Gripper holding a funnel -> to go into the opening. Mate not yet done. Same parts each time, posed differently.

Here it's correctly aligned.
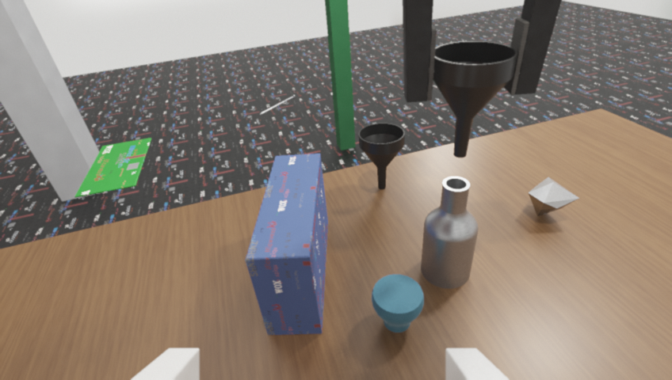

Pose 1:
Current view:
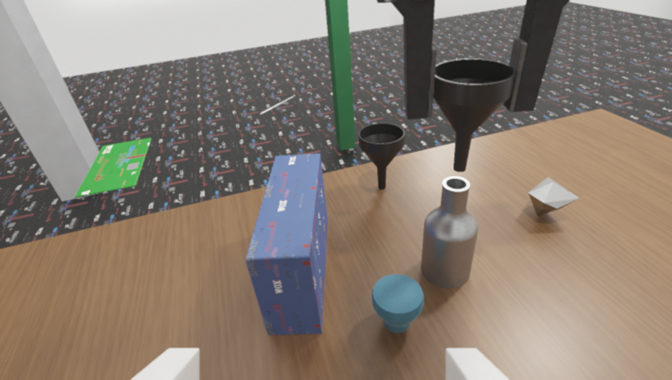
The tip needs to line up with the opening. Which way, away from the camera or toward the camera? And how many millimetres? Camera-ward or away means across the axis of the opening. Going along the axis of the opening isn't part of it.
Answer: away, 1 mm
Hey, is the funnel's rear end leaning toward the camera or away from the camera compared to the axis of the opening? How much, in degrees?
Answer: 0°
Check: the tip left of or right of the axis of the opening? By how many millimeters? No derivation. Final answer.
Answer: right, 1 mm
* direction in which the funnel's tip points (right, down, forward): [0.07, 0.82, 0.57]

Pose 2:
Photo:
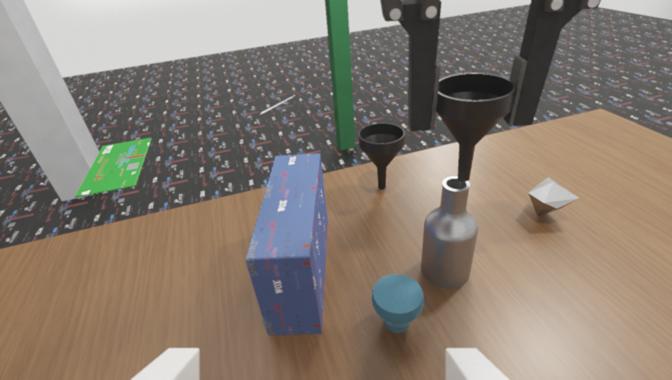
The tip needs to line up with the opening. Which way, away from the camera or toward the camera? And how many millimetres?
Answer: toward, 3 mm
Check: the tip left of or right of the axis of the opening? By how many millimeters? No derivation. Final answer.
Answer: right, 4 mm
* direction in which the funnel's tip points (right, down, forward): [0.10, 0.81, 0.57]

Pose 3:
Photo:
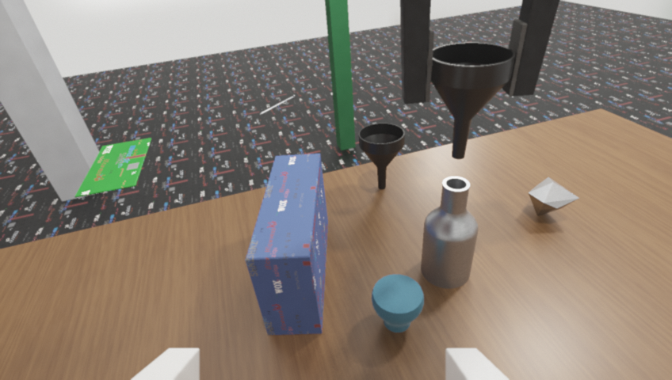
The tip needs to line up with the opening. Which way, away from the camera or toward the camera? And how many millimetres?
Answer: away, 1 mm
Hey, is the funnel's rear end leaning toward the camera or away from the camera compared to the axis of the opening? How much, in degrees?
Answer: 0°
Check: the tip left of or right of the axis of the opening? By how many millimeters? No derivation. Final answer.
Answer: left, 1 mm
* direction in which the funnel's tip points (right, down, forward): [0.08, 0.81, 0.57]

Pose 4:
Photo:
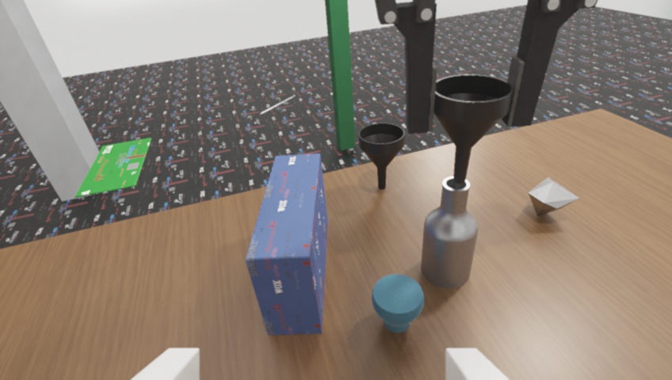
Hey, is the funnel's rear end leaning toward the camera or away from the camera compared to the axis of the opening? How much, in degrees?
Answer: 0°
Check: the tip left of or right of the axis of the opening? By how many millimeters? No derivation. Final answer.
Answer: right, 1 mm
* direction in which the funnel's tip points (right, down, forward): [0.08, 0.82, 0.57]

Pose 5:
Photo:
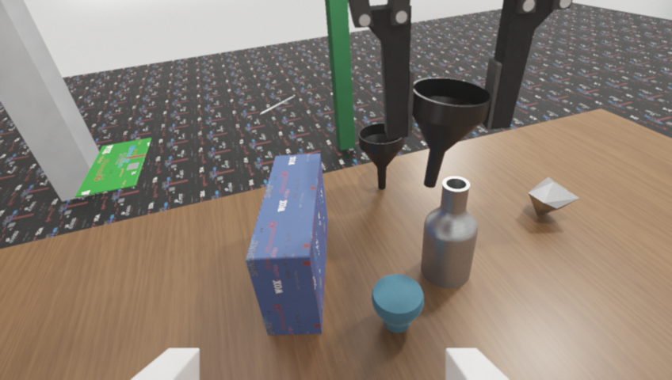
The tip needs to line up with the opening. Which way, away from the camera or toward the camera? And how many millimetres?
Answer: away, 8 mm
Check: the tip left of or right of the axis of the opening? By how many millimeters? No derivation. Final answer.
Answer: left, 14 mm
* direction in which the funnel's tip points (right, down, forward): [-0.05, 0.81, 0.58]

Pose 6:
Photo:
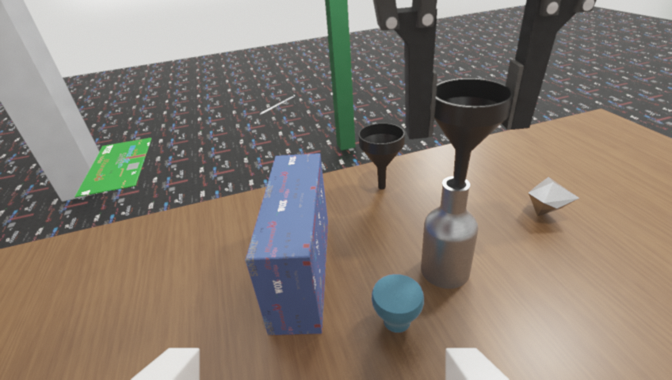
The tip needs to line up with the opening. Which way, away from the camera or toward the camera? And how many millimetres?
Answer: away, 1 mm
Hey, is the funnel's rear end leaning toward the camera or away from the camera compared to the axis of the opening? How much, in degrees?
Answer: 0°
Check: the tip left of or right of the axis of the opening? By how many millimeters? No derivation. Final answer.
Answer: right, 1 mm
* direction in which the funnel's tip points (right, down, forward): [0.08, 0.81, 0.58]

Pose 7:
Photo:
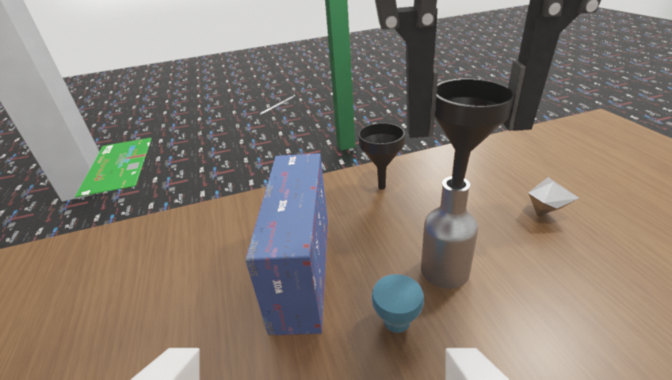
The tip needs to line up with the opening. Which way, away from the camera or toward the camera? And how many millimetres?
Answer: away, 1 mm
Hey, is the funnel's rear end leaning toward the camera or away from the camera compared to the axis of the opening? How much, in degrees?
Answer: away, 1°
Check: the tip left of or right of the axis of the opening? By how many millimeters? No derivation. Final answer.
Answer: 0 mm
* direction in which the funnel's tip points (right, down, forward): [0.04, 0.82, 0.57]
